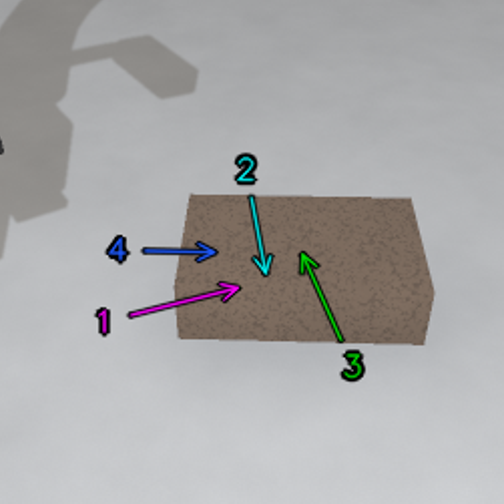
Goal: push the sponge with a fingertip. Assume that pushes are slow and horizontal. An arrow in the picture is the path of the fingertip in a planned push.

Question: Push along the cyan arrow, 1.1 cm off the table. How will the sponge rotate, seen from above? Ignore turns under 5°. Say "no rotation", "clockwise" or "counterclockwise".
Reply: counterclockwise
